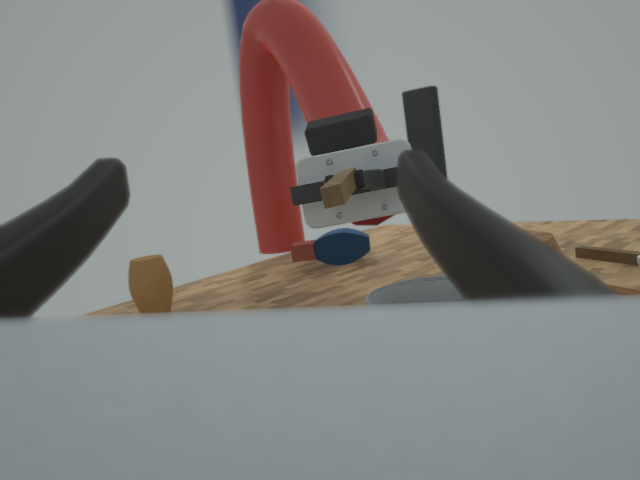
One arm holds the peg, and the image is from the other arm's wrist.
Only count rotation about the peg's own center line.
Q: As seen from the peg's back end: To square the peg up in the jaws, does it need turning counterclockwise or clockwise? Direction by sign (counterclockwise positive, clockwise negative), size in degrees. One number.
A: 3
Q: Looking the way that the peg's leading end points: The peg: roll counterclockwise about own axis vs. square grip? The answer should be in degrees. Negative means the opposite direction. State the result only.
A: -3
